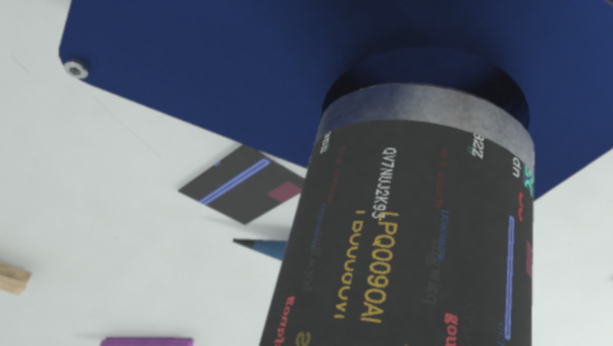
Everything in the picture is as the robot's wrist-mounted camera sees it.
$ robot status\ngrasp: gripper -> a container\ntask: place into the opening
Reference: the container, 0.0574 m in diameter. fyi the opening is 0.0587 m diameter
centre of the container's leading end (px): (425,139)
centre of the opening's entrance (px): (424,125)
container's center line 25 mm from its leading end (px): (412,228)
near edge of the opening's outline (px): (424,46)
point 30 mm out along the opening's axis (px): (424,217)
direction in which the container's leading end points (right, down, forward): [0.16, -0.81, 0.57]
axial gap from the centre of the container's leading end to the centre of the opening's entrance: 0.007 m
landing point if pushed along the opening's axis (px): (425,120)
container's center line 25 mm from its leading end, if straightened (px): (425,220)

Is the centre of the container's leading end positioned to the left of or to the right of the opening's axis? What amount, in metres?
0.000 m

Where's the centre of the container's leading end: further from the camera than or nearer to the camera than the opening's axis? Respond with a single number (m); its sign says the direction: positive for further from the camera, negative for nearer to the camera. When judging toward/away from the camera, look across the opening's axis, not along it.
-0.002

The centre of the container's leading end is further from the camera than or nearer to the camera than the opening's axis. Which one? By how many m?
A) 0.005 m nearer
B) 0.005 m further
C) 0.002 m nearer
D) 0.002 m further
C

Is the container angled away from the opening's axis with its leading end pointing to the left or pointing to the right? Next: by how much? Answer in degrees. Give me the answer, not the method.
7° right

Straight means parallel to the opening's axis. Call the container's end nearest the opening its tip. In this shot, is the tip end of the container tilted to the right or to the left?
It's tilted to the right.

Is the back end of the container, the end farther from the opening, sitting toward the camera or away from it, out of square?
Away from it

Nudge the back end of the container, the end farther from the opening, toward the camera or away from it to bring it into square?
Toward the camera
